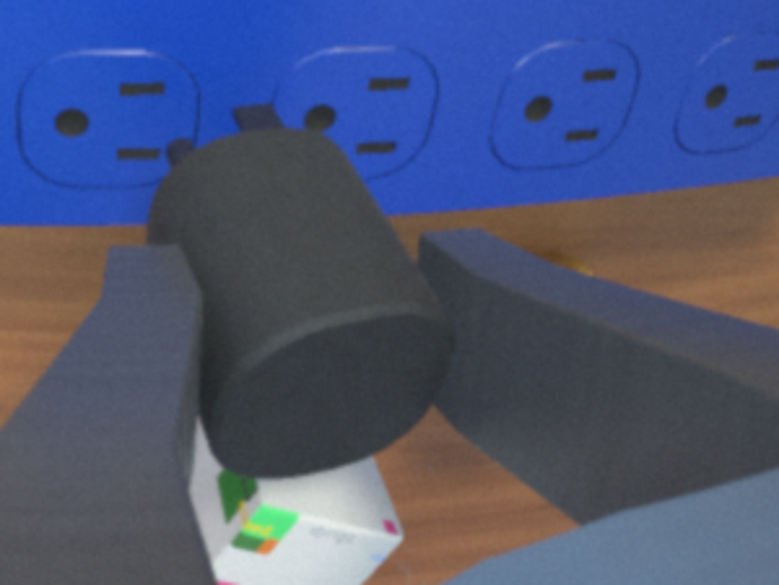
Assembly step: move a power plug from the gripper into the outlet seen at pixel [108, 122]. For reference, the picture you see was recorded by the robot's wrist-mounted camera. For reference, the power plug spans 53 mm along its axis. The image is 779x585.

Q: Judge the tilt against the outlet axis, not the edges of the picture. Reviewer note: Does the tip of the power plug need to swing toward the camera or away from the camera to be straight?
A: The tip needs to swing 2° away from the camera.

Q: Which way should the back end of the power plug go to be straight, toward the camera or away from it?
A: Toward the camera, by 2°.

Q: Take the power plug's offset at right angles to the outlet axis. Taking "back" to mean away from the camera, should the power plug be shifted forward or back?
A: forward

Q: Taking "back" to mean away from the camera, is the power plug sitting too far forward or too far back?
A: too far back

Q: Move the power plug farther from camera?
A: No

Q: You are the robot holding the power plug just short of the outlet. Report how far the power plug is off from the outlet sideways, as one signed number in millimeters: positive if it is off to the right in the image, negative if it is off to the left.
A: +16.1 mm

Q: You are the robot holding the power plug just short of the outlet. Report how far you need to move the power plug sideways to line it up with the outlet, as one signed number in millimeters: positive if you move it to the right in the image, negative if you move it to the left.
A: -16.1 mm

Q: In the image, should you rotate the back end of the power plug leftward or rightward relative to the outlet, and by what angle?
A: Leftward, 8°

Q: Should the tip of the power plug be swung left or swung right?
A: It should be swung right.
